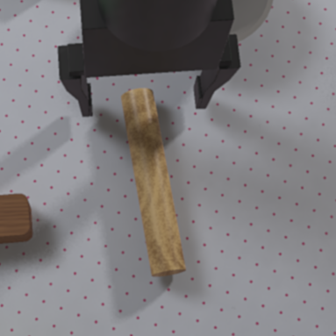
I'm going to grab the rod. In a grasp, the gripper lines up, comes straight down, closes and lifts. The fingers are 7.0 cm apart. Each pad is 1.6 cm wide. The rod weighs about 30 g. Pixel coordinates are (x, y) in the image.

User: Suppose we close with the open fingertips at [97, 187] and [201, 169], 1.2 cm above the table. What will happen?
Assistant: It's held firmly, and lifts cleanly.
